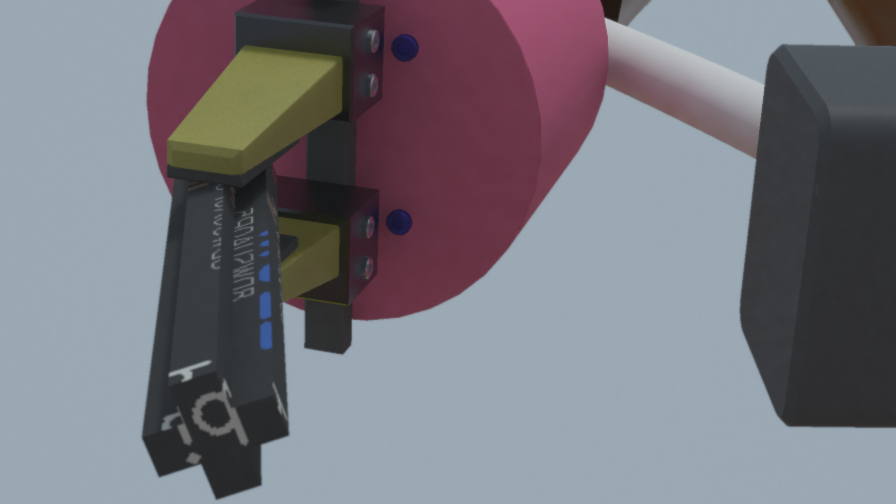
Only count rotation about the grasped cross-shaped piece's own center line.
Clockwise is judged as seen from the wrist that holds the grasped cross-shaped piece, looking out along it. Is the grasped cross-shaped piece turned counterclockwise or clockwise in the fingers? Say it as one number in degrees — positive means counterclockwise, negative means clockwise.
-19
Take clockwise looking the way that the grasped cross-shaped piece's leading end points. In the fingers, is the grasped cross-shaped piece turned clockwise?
yes
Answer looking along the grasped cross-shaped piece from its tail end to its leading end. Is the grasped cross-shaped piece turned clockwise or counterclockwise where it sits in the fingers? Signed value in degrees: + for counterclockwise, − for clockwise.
-19
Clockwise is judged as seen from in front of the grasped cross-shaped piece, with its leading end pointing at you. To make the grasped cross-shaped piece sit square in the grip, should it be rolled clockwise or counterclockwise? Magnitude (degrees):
clockwise, 19°
